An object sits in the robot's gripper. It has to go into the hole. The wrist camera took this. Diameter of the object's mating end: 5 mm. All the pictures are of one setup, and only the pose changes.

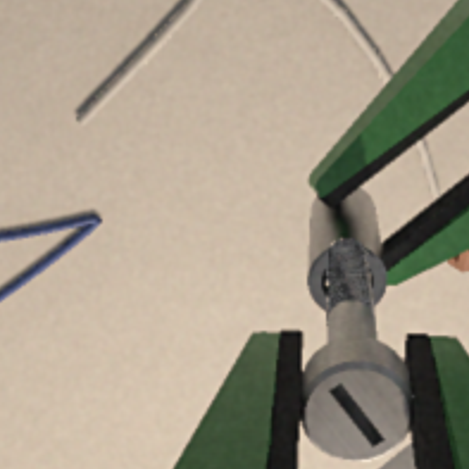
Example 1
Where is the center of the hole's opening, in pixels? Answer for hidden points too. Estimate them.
(347, 282)
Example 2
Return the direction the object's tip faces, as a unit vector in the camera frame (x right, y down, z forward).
[-0.01, -0.28, 0.96]

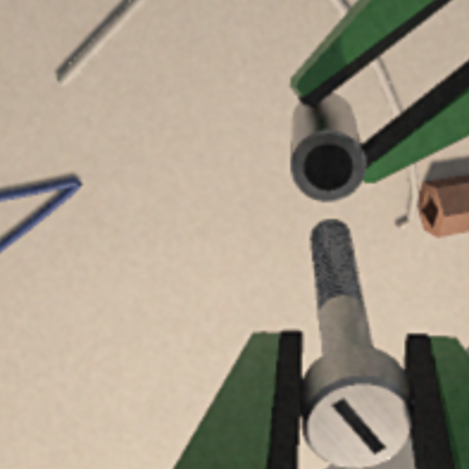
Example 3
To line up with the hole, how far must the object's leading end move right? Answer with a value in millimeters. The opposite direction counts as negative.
+0.6
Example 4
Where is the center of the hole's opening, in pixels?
(328, 167)
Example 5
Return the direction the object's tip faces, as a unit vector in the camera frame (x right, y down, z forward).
[-0.07, -0.39, 0.92]

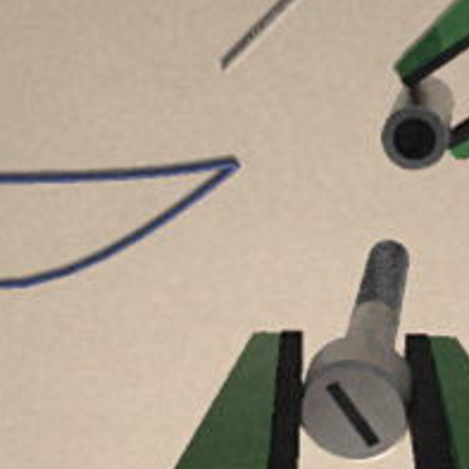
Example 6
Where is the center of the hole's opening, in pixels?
(414, 139)
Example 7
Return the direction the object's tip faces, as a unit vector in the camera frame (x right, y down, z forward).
[0.15, -0.27, 0.95]

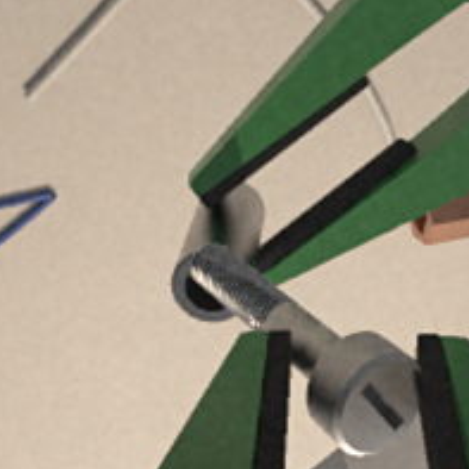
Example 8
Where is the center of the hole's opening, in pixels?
(211, 287)
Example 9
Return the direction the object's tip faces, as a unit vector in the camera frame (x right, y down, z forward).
[-0.55, -0.27, 0.79]
